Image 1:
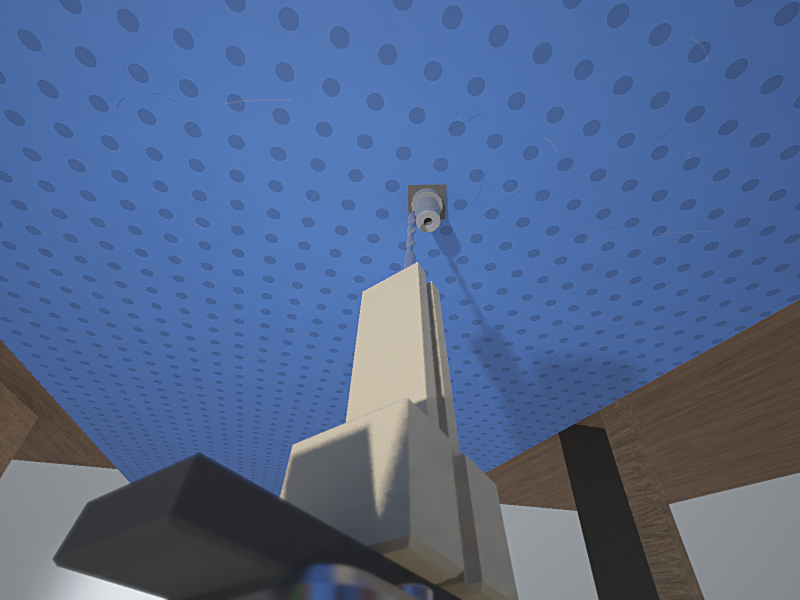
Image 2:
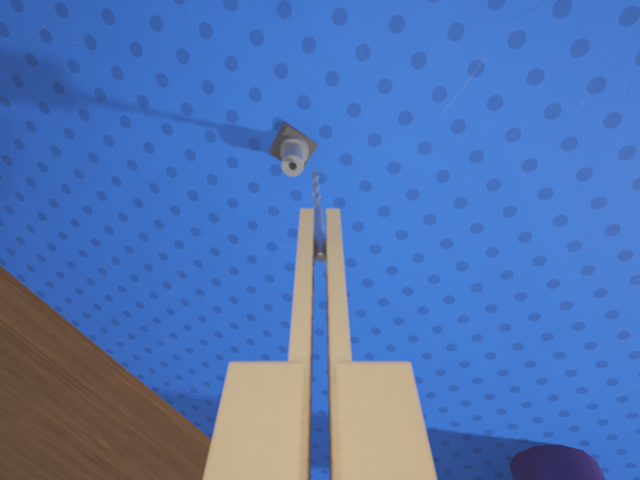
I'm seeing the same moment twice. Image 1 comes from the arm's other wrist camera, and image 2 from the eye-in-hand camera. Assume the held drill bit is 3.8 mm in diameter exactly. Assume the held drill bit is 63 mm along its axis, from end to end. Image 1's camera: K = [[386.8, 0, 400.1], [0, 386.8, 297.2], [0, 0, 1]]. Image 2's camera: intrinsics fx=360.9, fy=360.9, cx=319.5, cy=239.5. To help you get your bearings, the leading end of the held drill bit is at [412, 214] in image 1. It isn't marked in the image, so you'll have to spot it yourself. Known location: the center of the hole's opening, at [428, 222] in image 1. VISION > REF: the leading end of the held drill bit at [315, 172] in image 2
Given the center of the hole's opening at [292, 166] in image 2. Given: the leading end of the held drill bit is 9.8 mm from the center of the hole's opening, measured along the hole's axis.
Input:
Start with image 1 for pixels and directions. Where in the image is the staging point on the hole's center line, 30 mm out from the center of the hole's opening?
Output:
[430, 257]

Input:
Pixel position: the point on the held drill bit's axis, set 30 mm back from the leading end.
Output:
[410, 249]

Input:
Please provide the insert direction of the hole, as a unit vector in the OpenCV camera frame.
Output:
[0.02, -0.62, 0.78]

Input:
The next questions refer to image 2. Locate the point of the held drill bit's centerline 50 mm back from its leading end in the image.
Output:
[319, 235]

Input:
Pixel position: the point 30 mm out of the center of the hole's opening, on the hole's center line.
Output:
[287, 197]

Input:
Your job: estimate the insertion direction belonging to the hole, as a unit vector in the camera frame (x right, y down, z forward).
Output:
[0.00, -0.59, 0.81]

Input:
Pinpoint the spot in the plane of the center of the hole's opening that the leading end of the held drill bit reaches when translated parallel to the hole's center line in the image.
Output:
[315, 163]

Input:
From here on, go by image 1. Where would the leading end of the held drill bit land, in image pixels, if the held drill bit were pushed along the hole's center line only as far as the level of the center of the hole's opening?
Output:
[412, 204]

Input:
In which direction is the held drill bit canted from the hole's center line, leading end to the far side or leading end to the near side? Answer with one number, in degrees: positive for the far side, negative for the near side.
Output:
2

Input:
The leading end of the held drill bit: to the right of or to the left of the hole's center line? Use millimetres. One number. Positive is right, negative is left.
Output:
-6.9

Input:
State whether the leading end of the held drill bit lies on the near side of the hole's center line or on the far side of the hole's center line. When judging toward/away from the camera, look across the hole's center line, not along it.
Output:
Near side

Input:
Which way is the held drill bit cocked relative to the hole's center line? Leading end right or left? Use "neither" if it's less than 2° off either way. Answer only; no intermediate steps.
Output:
neither
